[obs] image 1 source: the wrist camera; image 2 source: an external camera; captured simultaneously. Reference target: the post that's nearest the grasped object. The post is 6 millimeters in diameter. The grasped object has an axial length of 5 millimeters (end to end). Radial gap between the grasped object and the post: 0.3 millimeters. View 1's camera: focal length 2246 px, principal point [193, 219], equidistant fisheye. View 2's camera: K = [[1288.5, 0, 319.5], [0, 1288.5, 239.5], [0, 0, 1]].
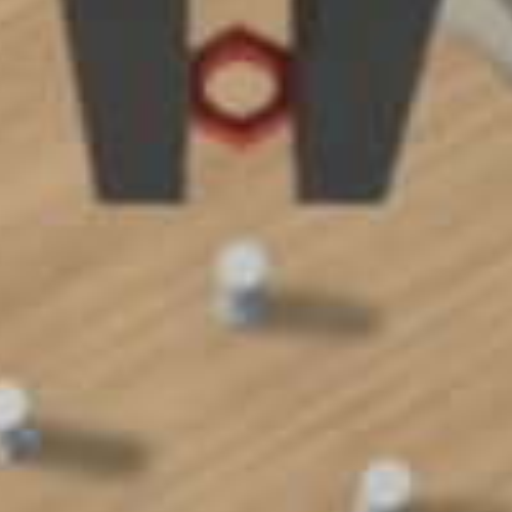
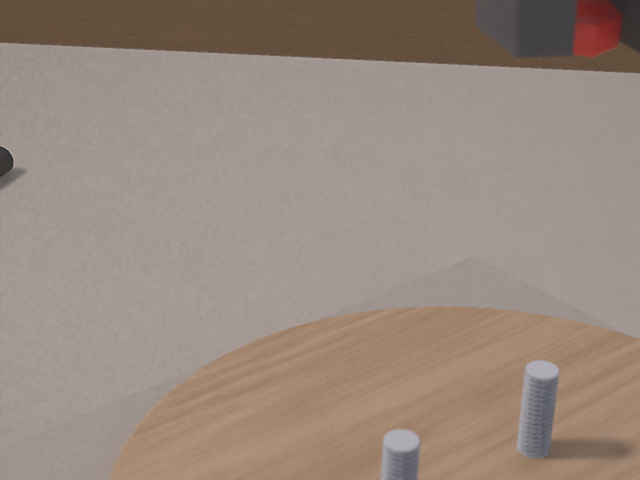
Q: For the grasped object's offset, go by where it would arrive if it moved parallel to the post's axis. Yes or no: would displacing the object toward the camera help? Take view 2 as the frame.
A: No
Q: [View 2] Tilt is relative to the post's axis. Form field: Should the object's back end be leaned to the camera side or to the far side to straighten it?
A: The back end should be leaned 7° to the far side.
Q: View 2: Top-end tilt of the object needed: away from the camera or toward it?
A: The top end needs tilting 7° away from the camera.
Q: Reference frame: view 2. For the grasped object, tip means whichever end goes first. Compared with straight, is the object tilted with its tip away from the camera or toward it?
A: It's tilted with its tip away from the camera.
